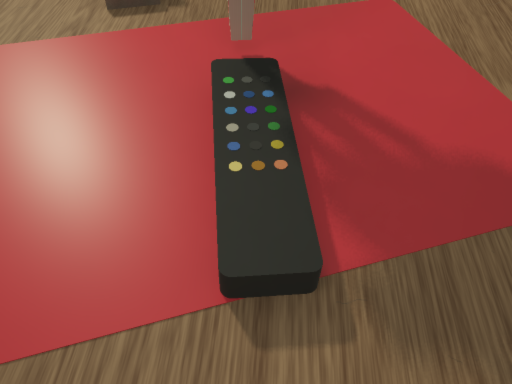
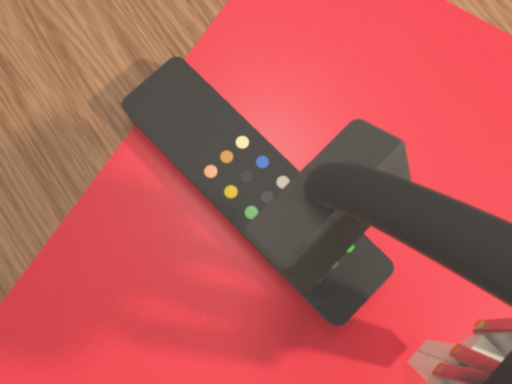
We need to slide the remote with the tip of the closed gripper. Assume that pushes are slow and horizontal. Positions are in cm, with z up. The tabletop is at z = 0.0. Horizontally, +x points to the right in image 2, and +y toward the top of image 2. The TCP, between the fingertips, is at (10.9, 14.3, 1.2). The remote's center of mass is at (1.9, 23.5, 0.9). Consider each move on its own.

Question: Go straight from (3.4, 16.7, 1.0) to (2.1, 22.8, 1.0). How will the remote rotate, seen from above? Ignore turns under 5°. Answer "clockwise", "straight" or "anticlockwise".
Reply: anticlockwise

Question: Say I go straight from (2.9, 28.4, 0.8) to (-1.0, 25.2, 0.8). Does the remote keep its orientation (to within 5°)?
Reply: No.

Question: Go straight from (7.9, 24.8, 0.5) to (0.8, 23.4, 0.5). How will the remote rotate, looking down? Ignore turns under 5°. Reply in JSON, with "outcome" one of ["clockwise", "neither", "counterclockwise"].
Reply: {"outcome": "neither"}

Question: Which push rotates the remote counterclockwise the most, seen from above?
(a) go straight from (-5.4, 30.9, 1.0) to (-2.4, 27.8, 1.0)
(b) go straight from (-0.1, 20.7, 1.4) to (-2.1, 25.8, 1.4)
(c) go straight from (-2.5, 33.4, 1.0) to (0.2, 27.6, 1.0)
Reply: (c)

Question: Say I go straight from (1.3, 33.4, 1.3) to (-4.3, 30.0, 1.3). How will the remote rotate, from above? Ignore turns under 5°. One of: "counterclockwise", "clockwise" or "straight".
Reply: counterclockwise

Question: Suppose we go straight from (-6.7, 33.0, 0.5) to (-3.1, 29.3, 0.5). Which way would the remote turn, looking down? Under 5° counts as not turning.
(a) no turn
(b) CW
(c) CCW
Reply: a

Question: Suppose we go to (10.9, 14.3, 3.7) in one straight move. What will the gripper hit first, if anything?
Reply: Nothing

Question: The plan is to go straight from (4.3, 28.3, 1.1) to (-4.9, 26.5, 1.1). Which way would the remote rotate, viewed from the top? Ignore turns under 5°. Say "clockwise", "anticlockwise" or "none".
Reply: anticlockwise

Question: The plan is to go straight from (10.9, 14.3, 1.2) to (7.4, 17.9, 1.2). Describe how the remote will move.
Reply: It slides along with almost no turn.

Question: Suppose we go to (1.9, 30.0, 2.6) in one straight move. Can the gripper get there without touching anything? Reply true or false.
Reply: false

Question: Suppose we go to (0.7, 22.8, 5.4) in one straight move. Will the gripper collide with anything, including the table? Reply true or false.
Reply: false
